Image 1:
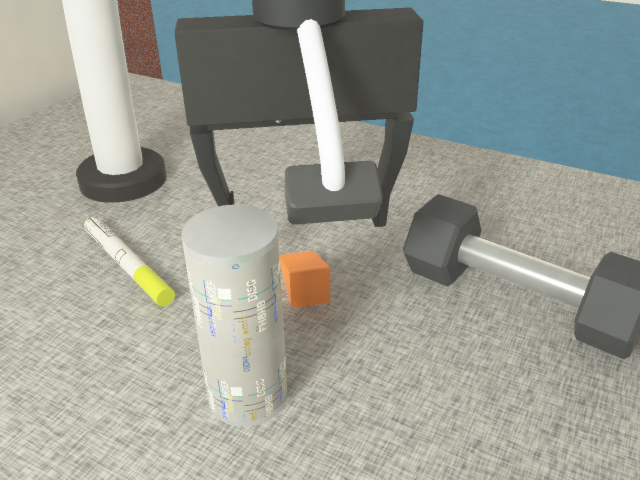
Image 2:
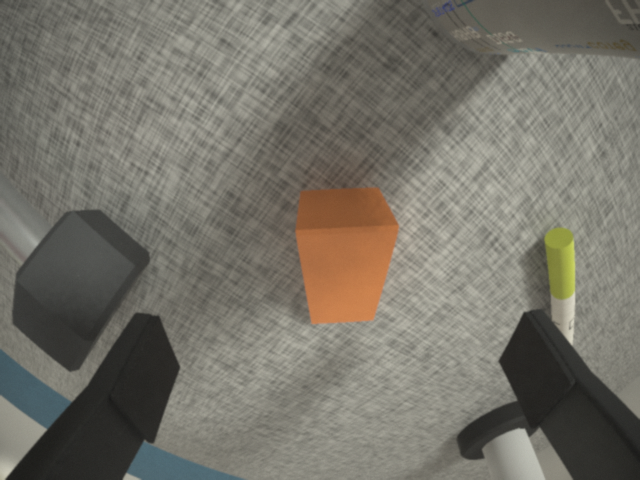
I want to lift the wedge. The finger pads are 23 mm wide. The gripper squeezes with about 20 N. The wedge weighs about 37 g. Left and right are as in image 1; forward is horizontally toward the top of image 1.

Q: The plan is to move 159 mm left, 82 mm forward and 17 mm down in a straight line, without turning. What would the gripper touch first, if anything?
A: Nothing
